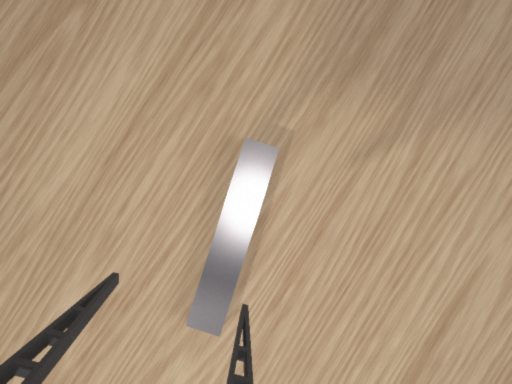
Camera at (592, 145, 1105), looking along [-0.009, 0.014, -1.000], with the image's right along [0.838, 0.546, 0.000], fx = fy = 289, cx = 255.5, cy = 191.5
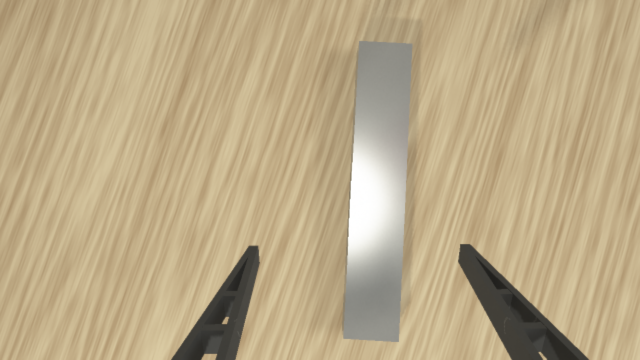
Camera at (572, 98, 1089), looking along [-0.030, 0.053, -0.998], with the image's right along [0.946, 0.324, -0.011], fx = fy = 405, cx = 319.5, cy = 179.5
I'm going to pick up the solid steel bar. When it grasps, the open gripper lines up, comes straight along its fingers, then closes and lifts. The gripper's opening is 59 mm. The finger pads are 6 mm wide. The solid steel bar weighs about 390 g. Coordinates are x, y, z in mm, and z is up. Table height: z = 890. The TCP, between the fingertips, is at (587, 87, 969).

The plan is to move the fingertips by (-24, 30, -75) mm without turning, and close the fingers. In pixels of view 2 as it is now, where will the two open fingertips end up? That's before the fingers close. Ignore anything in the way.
(258, 160) and (380, 158)

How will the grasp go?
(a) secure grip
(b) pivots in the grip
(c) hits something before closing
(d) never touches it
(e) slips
c
